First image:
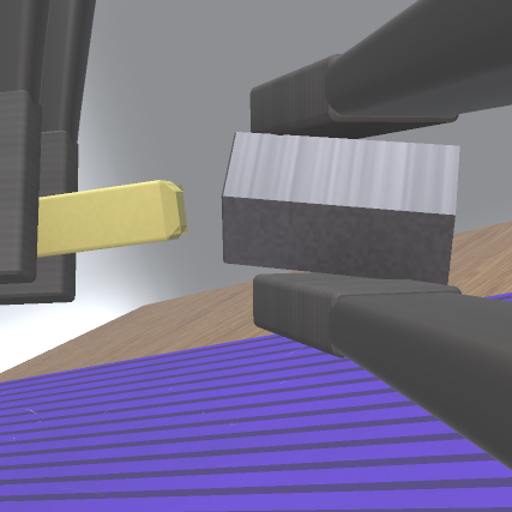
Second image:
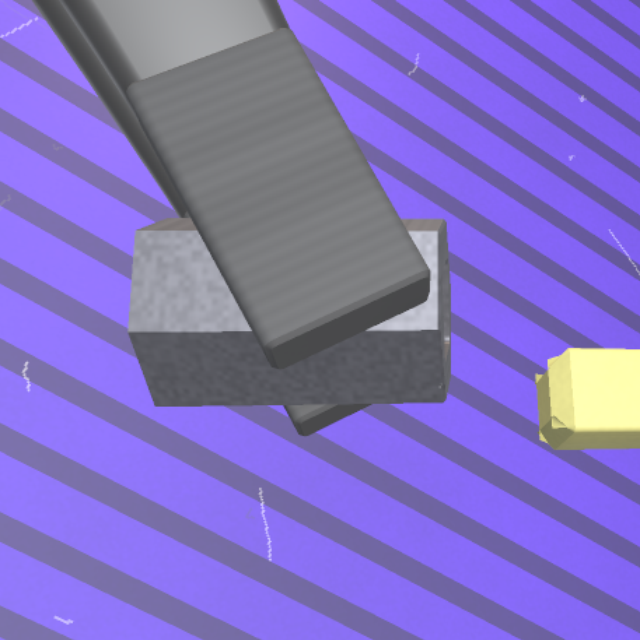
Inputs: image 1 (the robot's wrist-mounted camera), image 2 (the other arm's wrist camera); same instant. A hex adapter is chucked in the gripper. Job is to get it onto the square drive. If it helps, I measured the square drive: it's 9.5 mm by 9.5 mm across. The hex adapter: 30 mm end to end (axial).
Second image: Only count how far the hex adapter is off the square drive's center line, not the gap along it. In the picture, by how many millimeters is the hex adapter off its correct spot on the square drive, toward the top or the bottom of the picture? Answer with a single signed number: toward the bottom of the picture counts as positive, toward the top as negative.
-9.9 mm

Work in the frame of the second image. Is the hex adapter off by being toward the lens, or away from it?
Away from the lens, 3.1 mm.

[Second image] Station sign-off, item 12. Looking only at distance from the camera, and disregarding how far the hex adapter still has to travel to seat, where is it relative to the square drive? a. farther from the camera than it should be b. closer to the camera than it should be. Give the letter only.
a

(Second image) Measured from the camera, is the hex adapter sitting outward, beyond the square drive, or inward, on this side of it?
Outward

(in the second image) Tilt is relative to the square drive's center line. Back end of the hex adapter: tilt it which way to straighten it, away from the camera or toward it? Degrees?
Toward the camera, 13°

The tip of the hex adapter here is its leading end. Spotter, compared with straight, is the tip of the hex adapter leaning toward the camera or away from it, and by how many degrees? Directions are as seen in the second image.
Toward the camera, 13°

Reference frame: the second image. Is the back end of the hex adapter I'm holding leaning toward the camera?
No.
